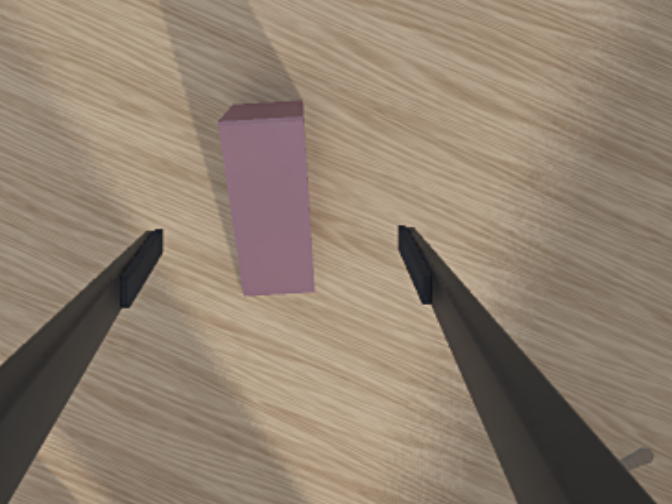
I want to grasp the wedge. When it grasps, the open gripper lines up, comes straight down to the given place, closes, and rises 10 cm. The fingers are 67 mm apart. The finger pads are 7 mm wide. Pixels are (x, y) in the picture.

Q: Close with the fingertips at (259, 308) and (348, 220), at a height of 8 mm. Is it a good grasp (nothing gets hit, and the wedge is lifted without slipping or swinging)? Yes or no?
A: No
